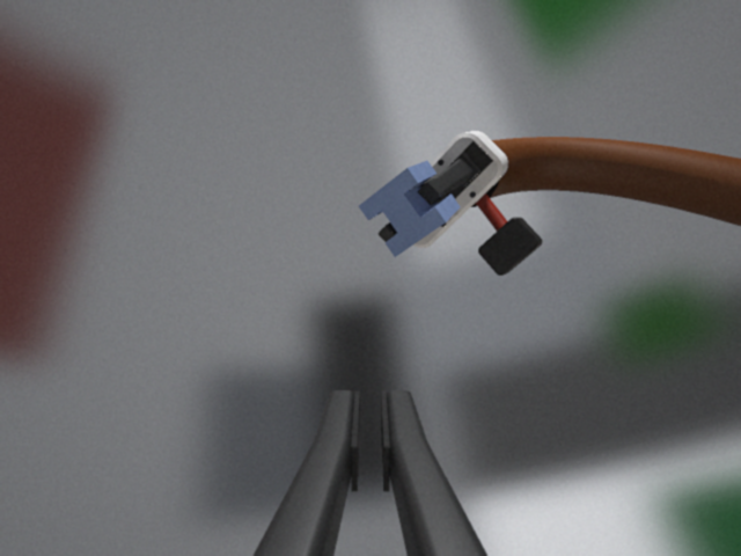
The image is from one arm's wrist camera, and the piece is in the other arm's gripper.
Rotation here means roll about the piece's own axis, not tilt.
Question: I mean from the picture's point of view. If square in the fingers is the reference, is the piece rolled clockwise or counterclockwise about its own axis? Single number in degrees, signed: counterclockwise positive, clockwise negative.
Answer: -10

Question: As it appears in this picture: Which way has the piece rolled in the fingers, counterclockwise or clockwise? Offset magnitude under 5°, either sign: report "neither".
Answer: Clockwise
